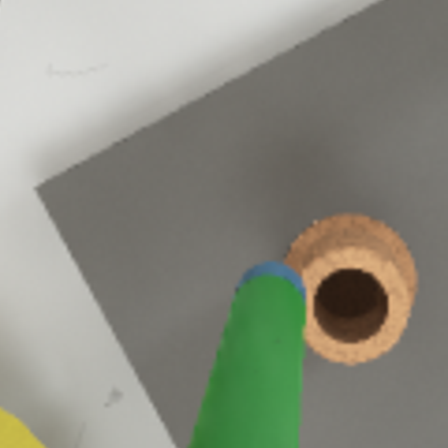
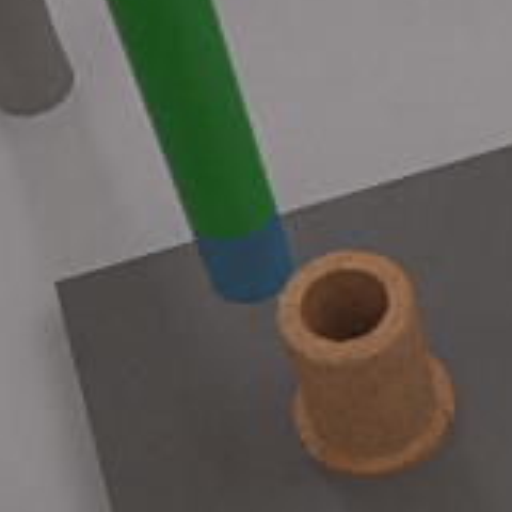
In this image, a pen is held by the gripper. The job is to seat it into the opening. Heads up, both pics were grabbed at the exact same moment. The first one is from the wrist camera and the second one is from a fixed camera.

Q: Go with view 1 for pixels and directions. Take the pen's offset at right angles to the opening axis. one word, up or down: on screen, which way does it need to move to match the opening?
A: down
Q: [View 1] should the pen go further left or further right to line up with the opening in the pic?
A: further right
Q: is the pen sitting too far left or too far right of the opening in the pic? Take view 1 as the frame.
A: too far left
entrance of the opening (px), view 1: [350, 305]
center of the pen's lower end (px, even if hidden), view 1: [271, 296]
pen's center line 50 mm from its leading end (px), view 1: [257, 372]
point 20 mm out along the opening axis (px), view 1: [352, 330]
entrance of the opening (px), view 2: [344, 304]
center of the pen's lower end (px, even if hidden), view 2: [252, 274]
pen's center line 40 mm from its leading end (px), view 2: [166, 20]
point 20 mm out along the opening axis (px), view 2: [314, 201]
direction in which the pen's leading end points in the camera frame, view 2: [0.05, 0.51, 0.86]
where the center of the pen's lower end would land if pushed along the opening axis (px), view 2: [287, 374]
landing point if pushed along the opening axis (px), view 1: [275, 274]
